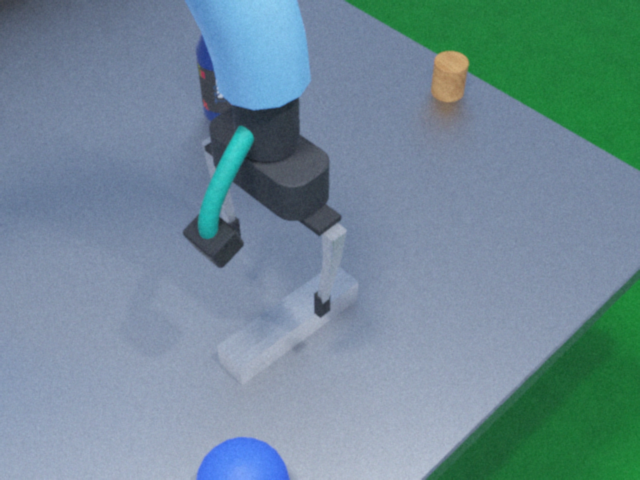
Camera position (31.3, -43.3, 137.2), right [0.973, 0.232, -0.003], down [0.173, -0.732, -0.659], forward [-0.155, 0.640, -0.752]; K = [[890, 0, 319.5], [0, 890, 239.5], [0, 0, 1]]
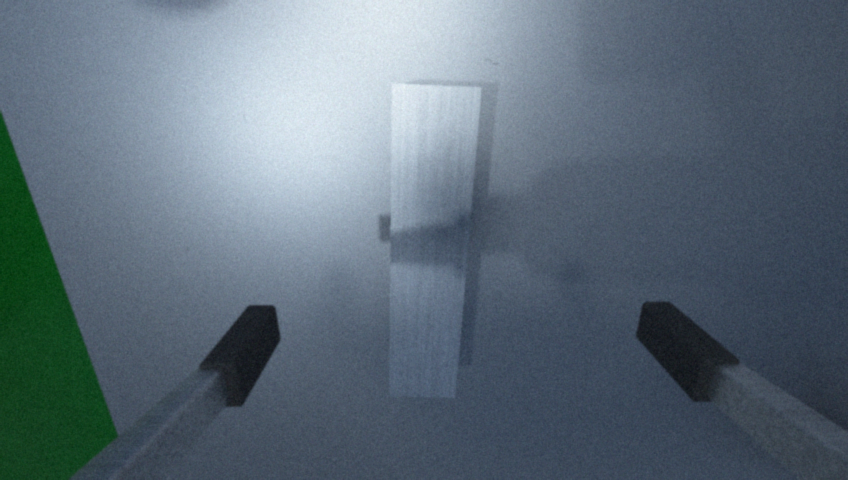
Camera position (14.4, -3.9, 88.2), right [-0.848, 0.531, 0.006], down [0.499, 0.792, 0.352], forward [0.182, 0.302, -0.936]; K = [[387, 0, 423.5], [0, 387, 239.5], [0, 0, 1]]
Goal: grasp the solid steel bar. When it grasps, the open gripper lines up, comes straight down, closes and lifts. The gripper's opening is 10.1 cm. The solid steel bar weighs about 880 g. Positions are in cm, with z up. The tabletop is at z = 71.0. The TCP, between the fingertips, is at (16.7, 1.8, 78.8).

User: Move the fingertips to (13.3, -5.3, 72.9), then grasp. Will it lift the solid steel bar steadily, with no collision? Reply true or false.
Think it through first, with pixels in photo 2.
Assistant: Open fingertips: (282, 40) and (567, 39)
Their height above the table: 1.9 cm
Way in: clear.
Between the pads: nothing. They close 1.0 cm to the side of it.
Answer: false
